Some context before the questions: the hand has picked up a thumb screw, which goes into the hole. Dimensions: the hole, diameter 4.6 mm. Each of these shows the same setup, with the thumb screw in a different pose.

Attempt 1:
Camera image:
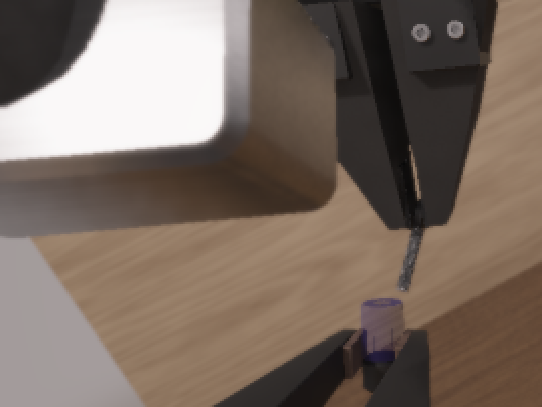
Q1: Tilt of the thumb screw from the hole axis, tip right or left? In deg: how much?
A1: 16° left
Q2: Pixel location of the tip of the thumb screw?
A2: (401, 291)

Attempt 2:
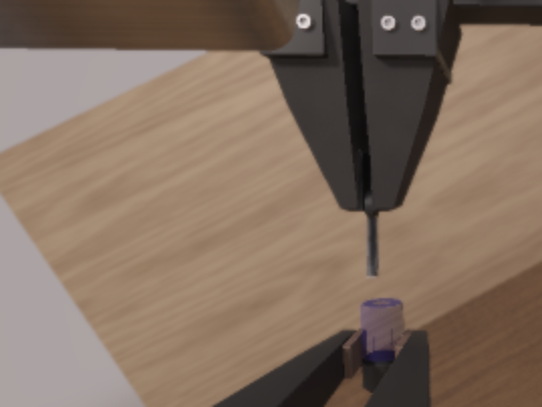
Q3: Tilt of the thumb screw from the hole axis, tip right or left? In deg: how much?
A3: 1° left
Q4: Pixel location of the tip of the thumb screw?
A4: (372, 276)

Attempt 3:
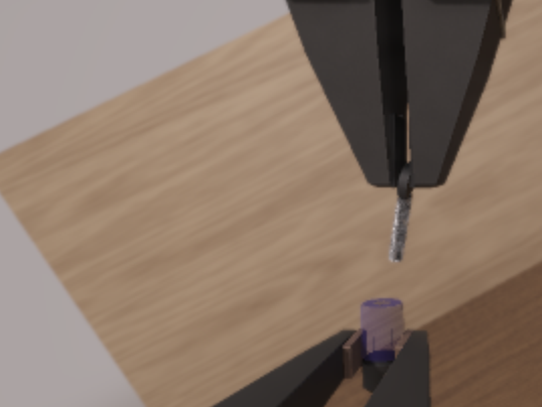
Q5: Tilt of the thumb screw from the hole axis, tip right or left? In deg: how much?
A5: 8° left
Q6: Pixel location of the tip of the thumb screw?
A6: (395, 258)

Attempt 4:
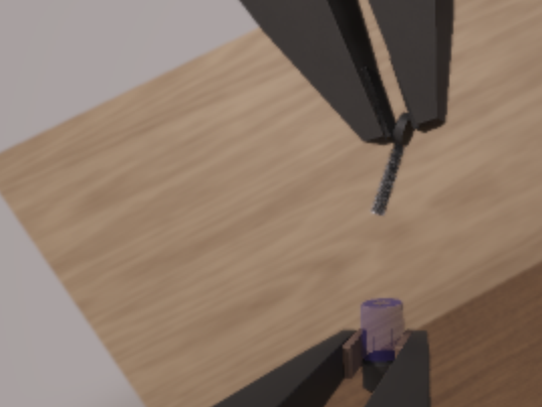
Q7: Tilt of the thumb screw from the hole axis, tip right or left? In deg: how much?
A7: 18° left
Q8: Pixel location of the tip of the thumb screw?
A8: (377, 213)

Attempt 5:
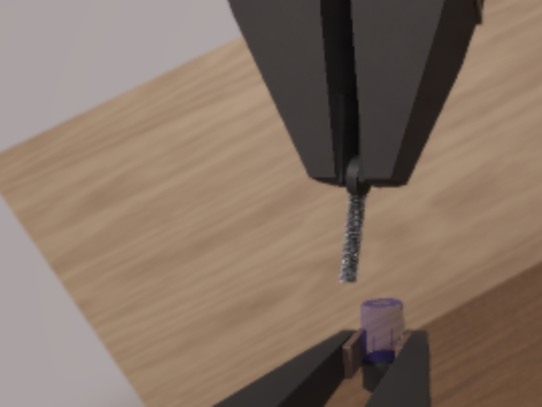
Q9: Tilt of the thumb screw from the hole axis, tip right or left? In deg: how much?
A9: 8° left
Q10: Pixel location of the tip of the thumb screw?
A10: (347, 281)
